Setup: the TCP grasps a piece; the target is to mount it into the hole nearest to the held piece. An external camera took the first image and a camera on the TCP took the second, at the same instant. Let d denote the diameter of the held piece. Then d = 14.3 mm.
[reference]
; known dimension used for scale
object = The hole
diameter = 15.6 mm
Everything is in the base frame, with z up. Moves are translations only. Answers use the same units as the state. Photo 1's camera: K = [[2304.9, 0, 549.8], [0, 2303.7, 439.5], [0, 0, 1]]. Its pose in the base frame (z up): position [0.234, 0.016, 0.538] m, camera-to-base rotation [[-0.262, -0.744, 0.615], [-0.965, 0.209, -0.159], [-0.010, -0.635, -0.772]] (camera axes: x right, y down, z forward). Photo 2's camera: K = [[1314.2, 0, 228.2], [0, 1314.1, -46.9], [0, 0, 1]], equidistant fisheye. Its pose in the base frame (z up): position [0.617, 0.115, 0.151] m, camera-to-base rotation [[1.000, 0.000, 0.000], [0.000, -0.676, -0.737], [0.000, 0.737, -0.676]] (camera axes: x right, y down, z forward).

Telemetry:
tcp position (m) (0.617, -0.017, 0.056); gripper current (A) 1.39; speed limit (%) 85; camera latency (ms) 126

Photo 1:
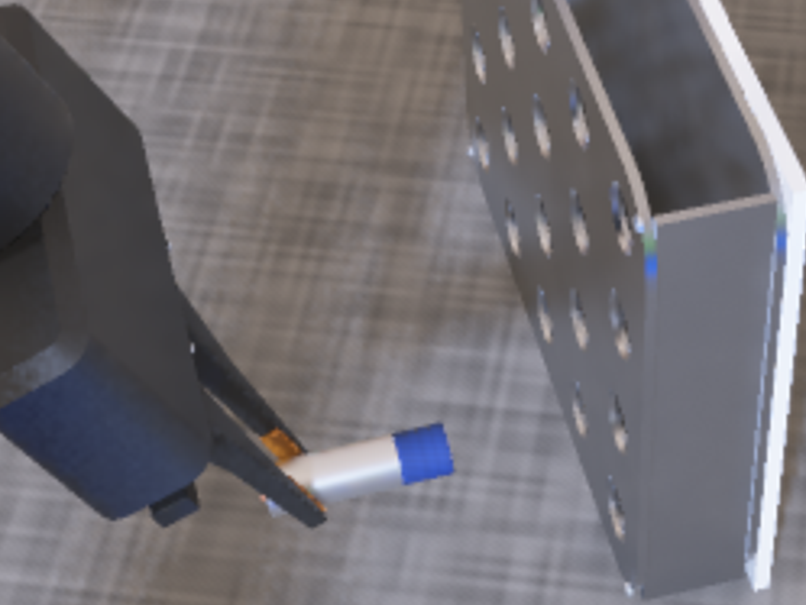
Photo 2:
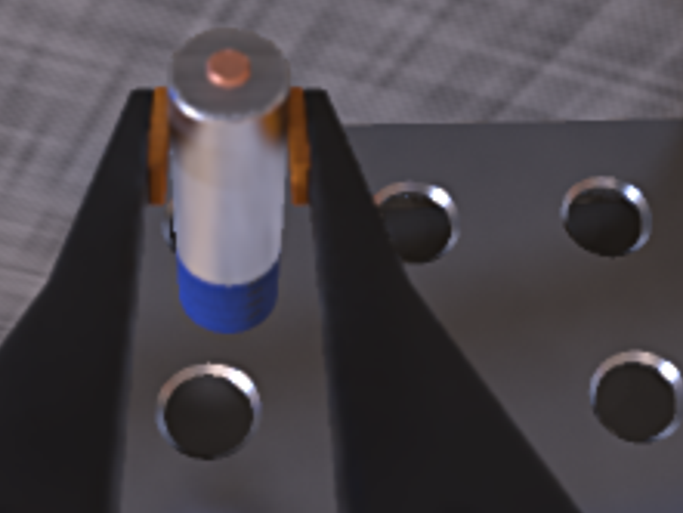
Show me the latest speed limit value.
85%
